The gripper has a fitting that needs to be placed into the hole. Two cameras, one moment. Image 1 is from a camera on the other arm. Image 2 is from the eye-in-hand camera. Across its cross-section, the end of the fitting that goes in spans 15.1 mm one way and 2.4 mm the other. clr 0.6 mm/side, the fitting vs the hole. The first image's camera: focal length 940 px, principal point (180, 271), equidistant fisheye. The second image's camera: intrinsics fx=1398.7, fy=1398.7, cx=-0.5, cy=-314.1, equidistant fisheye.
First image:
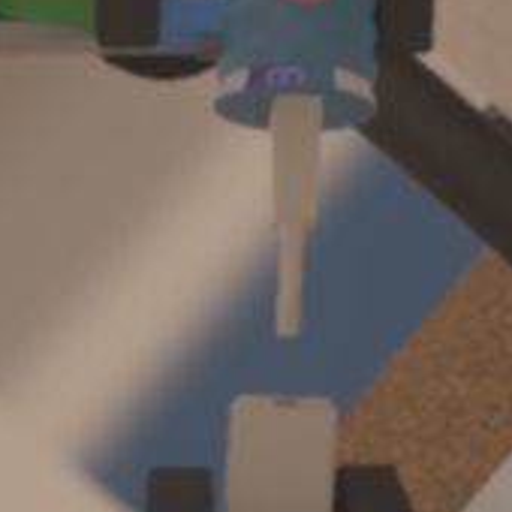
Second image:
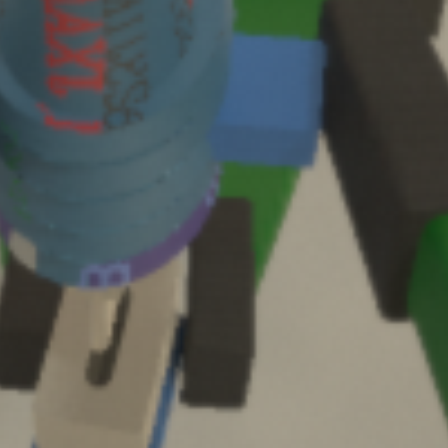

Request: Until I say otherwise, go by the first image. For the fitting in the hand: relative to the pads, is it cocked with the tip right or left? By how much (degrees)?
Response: left, 5°
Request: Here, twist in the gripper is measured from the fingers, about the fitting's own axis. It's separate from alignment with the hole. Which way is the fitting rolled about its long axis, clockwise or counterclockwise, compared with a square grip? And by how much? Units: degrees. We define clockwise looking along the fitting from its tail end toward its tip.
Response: clockwise, 10°
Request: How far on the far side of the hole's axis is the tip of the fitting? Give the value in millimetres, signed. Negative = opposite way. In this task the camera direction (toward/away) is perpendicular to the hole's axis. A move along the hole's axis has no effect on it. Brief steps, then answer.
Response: The first image: tip at (287, 335), hole at (284, 402)
The second image: tip at (107, 302), hole at (108, 334)
Let g be the gap along the axis, d the offset away from the first image's camera, and s the offset to the right in the first image
s ≈ 0.0 mm
In the first image it looks 10.2 mm out along the axis: 1.0 g + 0.07 d = 10.2
In the second image it looks 4.3 mm out along the axis: 0.43 g - 0.88 d + 0.21 s = 4.3
Solving: g = 10.2 mm, d = 0.1 mm
=> 0.1
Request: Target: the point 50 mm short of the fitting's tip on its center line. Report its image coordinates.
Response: (296, 22)
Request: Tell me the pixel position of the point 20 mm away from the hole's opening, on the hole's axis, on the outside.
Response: (289, 272)
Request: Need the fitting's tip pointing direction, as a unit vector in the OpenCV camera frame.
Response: [-0.04, 1.00, -0.06]
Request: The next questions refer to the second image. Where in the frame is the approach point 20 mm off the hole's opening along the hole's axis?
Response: (107, 267)
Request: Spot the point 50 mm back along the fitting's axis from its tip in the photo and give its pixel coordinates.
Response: (101, 81)
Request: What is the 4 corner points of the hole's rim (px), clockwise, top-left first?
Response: (108, 282), (134, 287), (109, 389), (81, 383)
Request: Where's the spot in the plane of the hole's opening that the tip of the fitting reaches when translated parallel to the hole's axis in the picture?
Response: (108, 335)
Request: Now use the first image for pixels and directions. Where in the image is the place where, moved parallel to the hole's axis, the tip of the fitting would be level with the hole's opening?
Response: (284, 402)
